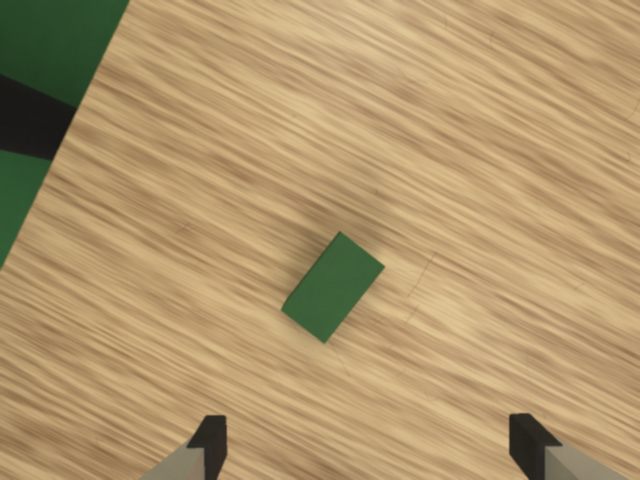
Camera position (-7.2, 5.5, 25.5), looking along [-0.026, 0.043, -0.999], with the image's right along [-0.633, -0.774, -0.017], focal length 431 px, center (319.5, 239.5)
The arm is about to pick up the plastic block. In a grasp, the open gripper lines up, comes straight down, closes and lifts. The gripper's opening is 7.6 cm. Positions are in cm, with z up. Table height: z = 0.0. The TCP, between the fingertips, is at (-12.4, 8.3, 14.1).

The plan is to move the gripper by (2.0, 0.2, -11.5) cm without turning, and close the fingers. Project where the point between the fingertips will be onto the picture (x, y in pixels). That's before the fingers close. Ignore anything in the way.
(320, 301)

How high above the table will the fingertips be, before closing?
2.5 cm

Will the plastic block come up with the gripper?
Yes

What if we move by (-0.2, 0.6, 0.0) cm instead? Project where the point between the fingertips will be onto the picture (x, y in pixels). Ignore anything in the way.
(354, 453)

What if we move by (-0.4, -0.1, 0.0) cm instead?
(379, 443)
